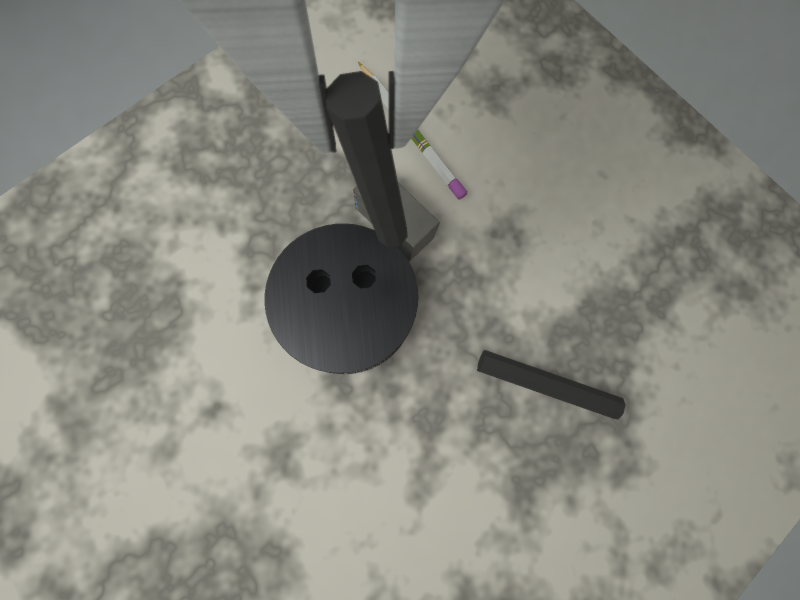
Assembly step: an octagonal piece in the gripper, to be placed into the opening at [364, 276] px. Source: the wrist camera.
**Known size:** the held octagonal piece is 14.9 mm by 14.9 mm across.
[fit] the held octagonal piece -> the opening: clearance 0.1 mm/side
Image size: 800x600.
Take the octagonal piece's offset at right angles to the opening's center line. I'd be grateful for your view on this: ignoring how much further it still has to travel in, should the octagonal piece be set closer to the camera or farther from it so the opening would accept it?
closer

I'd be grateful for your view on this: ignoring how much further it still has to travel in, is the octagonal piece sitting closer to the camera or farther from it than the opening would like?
farther

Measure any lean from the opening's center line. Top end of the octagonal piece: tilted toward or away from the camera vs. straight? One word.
away

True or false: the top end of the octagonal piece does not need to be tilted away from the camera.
True

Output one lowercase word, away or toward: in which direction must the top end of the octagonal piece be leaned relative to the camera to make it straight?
toward

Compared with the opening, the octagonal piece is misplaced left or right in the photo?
Right

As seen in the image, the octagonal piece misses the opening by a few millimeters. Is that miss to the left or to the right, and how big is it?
To the right, 16.8 mm

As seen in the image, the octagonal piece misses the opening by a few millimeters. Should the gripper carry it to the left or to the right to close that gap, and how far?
To the left, 16.8 mm

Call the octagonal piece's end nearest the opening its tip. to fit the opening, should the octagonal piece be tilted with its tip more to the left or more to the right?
left
